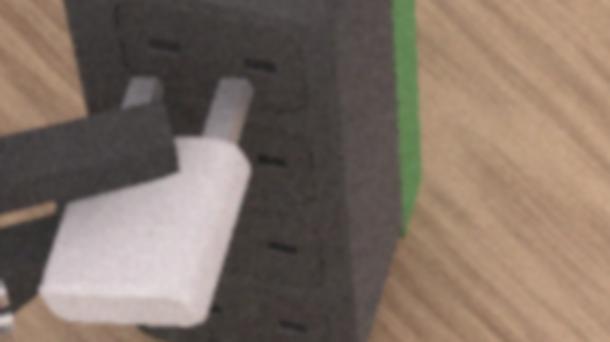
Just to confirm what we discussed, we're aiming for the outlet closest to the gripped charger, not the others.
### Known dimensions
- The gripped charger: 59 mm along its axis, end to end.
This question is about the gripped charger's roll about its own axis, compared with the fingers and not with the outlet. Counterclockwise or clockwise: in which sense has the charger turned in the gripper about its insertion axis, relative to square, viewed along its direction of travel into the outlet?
Counterclockwise

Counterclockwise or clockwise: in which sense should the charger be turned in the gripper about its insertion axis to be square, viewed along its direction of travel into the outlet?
Clockwise

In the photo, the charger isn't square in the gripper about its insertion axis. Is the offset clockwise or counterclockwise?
Counterclockwise

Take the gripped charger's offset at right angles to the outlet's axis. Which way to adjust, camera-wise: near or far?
Near.

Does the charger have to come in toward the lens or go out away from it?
in

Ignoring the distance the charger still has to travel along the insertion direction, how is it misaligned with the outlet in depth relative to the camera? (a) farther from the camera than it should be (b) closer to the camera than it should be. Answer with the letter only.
a

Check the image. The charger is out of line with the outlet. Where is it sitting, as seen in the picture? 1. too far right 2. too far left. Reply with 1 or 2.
2

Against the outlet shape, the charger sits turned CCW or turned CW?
CCW

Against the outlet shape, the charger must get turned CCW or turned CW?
CW

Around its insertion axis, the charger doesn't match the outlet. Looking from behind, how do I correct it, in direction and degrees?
Clockwise by 18°
